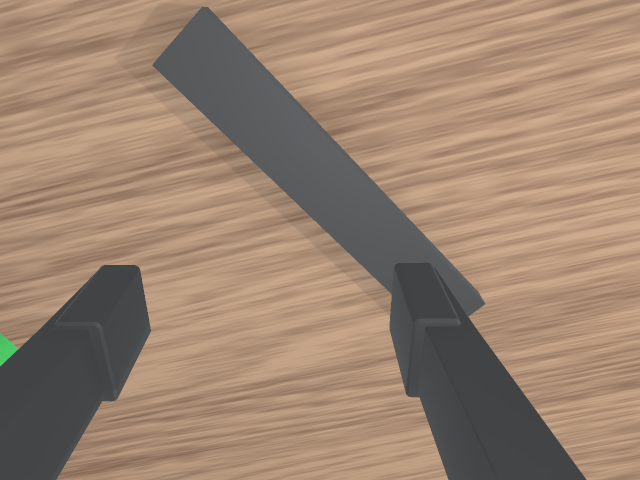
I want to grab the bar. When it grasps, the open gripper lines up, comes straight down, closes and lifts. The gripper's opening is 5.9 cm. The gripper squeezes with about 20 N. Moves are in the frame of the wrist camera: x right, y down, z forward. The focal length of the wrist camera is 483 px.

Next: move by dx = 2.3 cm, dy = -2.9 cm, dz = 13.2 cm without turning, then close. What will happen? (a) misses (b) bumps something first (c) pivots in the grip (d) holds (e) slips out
a

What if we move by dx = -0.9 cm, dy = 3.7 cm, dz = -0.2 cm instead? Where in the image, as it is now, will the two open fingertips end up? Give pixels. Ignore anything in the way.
[105, 457] and [355, 454]

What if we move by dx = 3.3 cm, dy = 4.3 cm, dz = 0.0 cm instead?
[284, 479] and [528, 475]

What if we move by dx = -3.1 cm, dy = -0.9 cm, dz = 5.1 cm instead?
[109, 255] and [280, 254]
